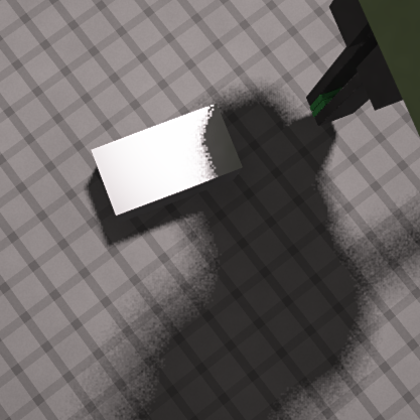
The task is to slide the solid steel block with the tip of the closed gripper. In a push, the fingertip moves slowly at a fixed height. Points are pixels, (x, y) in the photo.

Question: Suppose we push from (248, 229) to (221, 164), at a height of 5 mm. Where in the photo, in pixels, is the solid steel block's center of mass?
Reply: (166, 165)

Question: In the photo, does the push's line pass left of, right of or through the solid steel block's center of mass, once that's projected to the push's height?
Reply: Right of it

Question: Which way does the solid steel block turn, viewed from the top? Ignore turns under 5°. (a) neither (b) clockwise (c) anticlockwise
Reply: c
